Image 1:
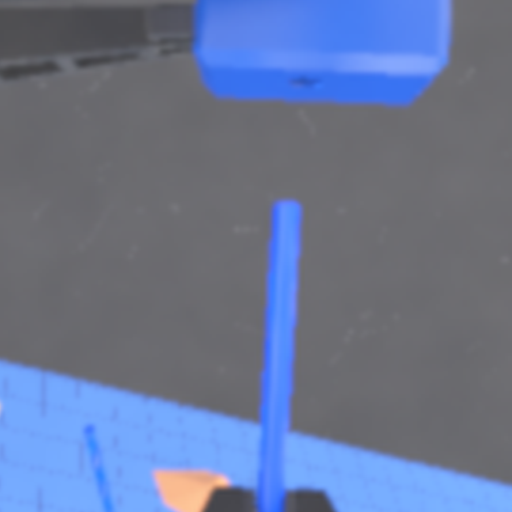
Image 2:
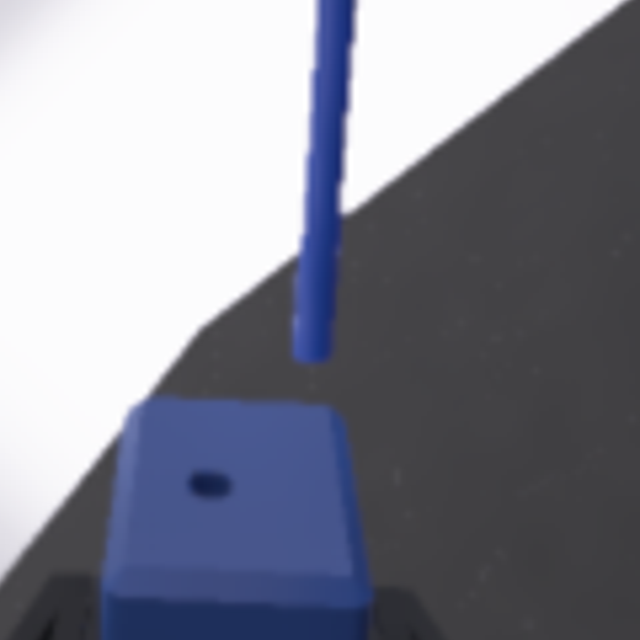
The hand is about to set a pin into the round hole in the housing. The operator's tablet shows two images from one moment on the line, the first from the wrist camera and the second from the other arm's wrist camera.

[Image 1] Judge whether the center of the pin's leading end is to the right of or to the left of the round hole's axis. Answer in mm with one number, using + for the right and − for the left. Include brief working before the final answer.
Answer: Leading end at (286, 203), round hole at (306, 82)
Gap along the axis ≈ 18.3 mm
Pushed straight in, it lands at (291, 94)
Its miss has a component of 14.7 px to the left
Scale that way ≈ 6.22 px/mm
Offset = 14.7 / 6.22 = 2.4 mm
So: -2.4
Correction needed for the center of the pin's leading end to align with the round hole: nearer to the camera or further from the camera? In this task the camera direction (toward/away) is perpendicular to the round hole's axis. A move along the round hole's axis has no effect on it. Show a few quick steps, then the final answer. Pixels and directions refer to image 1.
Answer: Image 1: leading end at (286, 203), round hole at (306, 82)
Image 2: leading end at (312, 353), round hole at (210, 484)
Let g be the gap along the axis, d the offset away from image 1's camera, and s the offset to the right in image 1
s ≈ -2.4 mm
In image 1 it looks 20.0 mm out along the axis: 0.98 g + 0.21 d = 20.0
In image 2 it looks 10.1 mm across the axis (right is positive): 1.0 d - 0.05 s = 10.1
Solving: g = 18.3 mm, d = 10.0 mm
So: nearer
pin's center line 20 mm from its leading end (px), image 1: (280, 326)
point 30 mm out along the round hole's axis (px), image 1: (299, 275)
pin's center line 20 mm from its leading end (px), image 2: (324, 178)
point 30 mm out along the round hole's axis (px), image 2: (220, 240)
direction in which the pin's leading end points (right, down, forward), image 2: [-0.02, 0.93, 0.37]
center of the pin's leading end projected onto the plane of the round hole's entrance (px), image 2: (301, 499)
